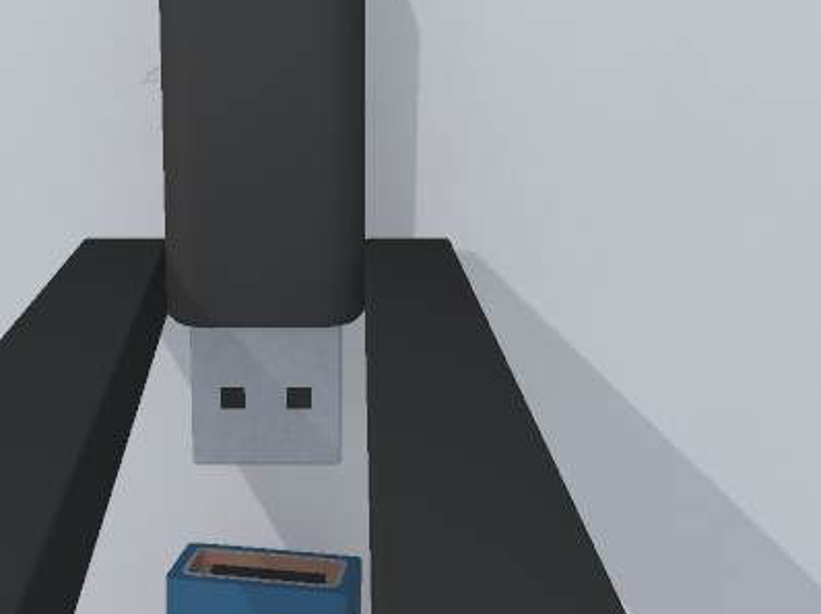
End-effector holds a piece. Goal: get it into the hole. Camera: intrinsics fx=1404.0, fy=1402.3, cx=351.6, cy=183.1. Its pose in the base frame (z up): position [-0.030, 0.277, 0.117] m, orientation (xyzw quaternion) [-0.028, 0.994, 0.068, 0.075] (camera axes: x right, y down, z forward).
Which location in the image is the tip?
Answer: (268, 455)
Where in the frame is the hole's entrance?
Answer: (265, 567)
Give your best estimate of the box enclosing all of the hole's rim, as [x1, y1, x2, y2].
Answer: [186, 549, 343, 585]
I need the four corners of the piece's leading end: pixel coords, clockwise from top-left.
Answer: (198, 445), (341, 445), (341, 465), (192, 465)
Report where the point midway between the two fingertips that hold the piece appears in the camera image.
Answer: (268, 265)
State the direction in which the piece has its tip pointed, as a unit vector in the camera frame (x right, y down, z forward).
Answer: [0.00, 0.98, 0.17]
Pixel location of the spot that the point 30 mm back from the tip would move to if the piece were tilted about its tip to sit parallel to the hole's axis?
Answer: (275, 91)
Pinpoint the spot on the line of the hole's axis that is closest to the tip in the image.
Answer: (268, 456)
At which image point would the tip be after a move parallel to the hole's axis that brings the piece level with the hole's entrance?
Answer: (266, 566)
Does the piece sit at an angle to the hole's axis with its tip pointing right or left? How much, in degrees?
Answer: right, 2°
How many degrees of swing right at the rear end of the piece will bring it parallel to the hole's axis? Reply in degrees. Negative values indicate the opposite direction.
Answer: +2
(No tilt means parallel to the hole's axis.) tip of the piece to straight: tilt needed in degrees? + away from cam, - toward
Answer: -2°
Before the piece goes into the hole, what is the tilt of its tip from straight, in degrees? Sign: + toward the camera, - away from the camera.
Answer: -2°
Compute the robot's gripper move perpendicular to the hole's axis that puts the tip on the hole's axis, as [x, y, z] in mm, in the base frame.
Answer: [0.0, 0.0, 0.2]
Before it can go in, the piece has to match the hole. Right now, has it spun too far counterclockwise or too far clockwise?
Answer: counterclockwise
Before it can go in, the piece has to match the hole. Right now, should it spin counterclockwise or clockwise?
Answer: clockwise
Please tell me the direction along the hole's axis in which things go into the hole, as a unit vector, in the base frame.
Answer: [-0.02, 1.00, 0.00]
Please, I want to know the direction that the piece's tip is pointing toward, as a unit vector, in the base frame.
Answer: [-0.04, 1.00, -0.04]
